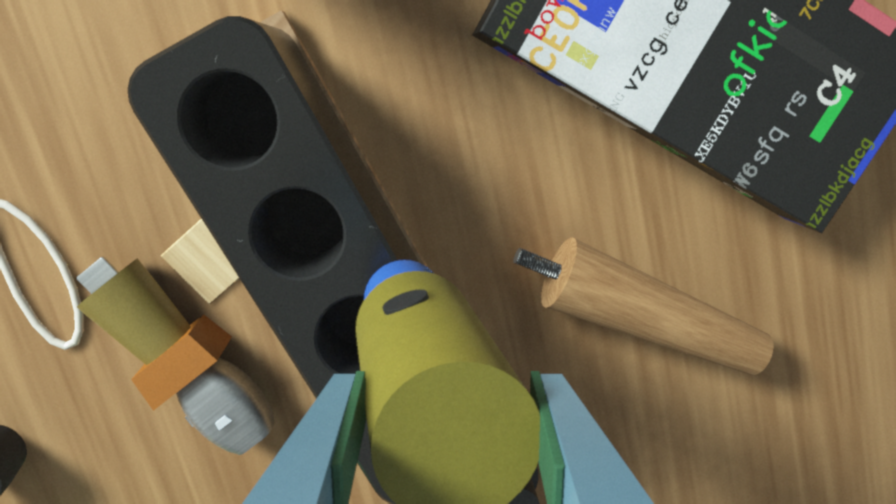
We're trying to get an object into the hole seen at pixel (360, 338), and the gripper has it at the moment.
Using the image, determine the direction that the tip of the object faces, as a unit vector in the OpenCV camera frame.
[-0.16, -0.21, 0.96]
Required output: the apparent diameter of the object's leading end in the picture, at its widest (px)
75 px
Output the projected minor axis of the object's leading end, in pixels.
71 px
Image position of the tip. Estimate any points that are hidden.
(403, 297)
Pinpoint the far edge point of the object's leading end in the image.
(401, 333)
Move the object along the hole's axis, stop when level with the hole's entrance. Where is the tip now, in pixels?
(403, 295)
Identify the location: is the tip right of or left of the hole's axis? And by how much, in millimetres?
Right, 11.1 mm
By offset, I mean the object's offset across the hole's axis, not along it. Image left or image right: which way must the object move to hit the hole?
Image left
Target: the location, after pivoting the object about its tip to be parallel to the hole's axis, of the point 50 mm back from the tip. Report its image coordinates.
(405, 369)
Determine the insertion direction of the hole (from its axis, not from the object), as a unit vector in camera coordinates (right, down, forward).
[-0.06, -0.24, 0.97]
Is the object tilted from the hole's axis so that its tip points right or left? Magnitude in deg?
Left, 5°
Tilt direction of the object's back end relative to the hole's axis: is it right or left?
Right
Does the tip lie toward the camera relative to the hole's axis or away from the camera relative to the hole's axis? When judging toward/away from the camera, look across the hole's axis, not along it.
Toward
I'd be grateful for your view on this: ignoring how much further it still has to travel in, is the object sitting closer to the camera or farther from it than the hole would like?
closer
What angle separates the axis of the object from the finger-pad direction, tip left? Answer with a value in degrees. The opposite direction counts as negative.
+9
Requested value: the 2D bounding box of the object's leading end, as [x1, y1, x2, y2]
[366, 261, 440, 333]
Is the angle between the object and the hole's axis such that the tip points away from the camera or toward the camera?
Away
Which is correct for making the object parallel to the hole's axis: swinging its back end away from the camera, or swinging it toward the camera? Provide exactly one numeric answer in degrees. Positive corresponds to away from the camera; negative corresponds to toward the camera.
+2
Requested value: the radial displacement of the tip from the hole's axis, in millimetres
17.6 mm
